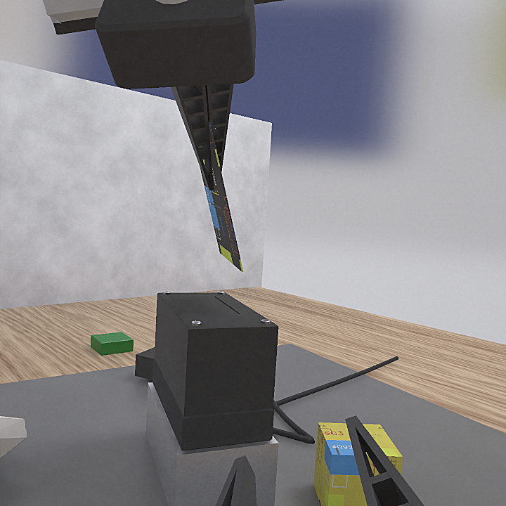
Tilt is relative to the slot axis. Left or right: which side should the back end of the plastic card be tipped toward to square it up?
Right
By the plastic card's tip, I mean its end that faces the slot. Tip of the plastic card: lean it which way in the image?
Left
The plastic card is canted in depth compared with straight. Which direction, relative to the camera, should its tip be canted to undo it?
Toward the camera
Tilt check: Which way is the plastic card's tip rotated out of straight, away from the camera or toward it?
The tip is rotated 10° away from the camera.
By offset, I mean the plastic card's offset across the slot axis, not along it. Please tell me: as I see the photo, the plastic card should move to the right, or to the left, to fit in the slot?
To the left
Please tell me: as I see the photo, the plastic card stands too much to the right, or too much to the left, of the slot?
Too much to the right
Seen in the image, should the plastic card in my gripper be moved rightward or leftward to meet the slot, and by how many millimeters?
Leftward, 1 mm
